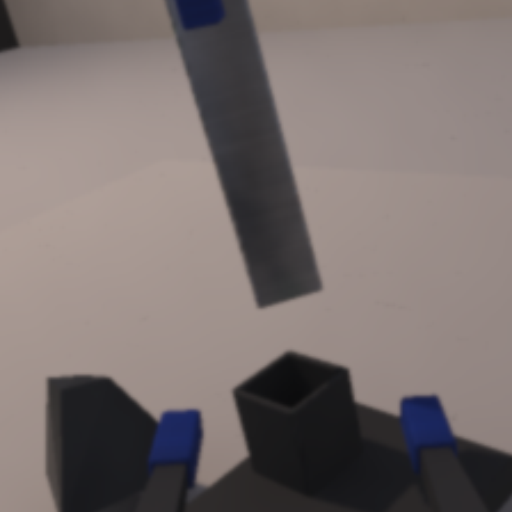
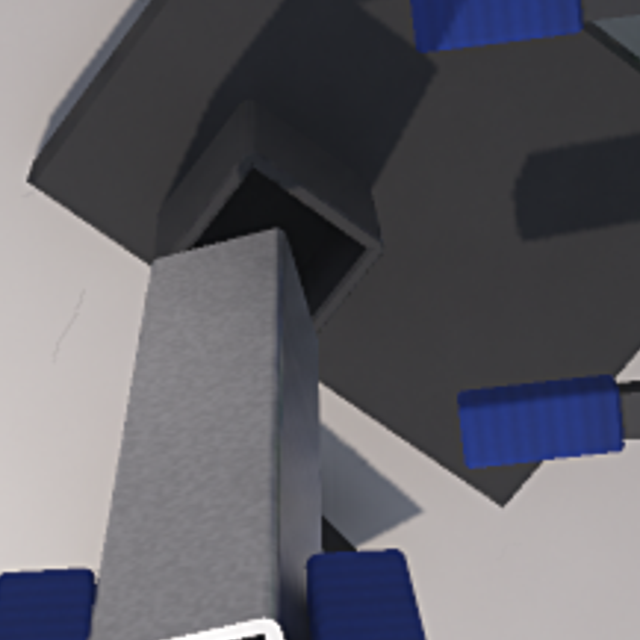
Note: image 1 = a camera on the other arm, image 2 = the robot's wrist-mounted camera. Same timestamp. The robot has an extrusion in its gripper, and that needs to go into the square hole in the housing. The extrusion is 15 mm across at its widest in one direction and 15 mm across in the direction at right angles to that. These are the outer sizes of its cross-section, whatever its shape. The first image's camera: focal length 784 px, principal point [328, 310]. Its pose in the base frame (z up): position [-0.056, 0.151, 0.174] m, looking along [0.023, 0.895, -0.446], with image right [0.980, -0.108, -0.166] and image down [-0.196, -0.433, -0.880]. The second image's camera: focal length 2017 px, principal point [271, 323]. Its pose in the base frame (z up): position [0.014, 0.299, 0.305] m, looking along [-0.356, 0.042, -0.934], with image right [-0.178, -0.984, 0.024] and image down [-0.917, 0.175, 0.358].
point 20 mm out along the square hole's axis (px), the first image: [273, 303]
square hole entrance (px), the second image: [268, 263]
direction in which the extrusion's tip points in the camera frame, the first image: [0.23, 0.89, 0.40]
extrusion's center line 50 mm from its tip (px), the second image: [217, 549]
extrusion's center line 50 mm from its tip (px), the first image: [222, 62]
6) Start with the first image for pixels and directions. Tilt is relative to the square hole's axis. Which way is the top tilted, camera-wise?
Away from the camera.
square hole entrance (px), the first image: [290, 379]
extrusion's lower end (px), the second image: [235, 305]
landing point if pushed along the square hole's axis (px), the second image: [233, 242]
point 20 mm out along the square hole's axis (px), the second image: [272, 324]
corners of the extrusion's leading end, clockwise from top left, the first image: [250, 286], [312, 268], [324, 289], [257, 309]
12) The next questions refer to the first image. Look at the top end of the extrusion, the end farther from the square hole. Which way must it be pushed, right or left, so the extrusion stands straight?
Right
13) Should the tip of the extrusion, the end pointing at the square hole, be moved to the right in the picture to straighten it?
No
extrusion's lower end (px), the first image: [286, 288]
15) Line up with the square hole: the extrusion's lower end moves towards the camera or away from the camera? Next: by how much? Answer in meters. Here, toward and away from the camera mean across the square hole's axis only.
towards, 0.0033 m
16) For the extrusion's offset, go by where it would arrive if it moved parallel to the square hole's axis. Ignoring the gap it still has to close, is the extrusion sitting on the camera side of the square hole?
No
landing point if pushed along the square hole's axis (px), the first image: [303, 368]
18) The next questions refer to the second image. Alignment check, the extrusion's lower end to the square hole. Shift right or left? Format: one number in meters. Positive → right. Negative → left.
+0.0039
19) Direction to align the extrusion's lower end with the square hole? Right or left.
right
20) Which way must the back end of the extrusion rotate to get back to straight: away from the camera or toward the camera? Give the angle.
Toward the camera, 4°
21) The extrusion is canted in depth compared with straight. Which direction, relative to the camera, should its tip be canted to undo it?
Away from the camera
